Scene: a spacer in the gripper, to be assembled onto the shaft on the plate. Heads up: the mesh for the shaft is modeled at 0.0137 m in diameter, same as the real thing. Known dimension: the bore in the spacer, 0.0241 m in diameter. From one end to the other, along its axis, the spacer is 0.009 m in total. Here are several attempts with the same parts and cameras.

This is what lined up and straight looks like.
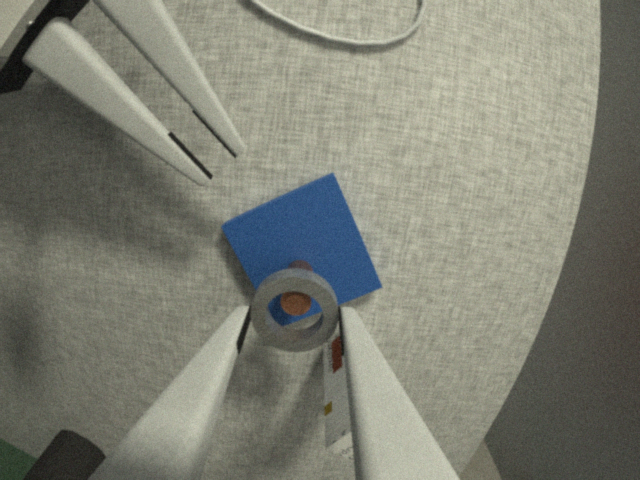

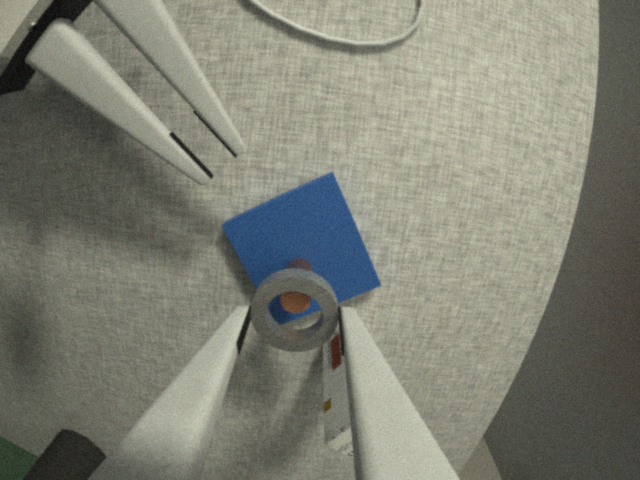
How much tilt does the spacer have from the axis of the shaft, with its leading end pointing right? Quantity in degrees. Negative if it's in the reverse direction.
0
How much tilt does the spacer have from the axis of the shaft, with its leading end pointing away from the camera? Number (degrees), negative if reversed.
0
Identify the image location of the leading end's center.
(295, 306)
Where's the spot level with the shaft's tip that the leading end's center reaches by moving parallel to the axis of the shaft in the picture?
(296, 302)
